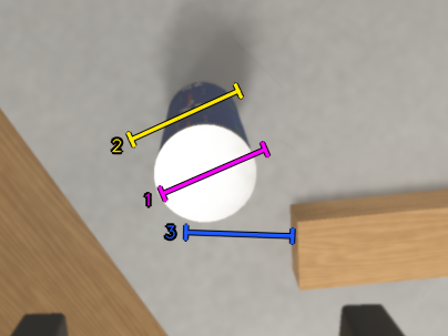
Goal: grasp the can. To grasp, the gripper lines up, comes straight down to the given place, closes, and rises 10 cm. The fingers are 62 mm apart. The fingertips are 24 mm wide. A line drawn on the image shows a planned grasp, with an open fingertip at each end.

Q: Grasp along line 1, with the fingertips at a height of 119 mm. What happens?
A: It's held firmly, and lifts cleanly.
